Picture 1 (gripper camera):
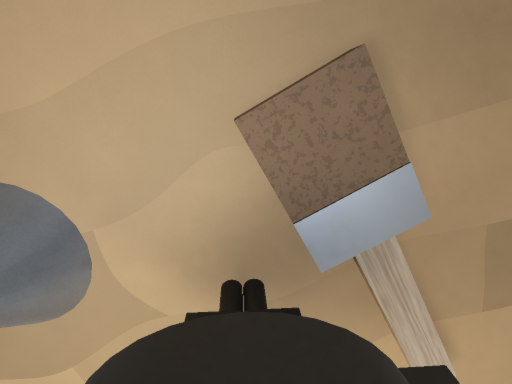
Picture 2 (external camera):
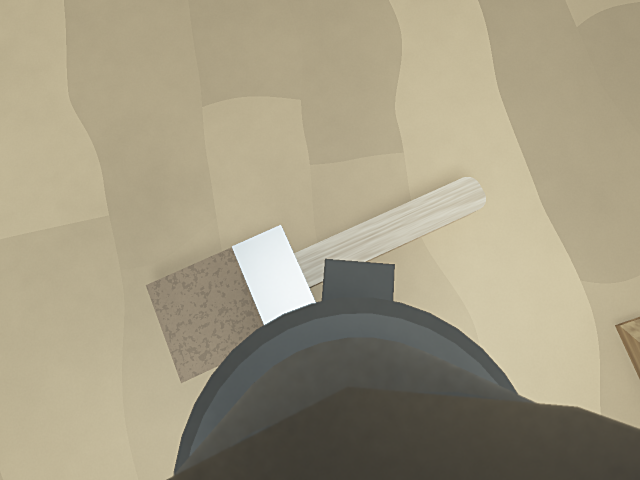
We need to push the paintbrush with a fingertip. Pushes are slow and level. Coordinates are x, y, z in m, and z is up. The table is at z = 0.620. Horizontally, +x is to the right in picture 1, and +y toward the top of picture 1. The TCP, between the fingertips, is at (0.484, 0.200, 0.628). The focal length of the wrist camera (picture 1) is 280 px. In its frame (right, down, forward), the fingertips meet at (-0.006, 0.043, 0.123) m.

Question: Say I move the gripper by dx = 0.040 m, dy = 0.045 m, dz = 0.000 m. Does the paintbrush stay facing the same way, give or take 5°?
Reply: No.

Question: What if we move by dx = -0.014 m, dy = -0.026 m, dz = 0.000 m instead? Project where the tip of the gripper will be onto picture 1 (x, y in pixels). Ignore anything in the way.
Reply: (213, 337)

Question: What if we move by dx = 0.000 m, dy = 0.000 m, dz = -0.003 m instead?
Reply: (242, 285)

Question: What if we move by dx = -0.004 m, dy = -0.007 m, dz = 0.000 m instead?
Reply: (234, 304)

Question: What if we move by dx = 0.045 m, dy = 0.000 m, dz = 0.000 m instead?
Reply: (342, 286)
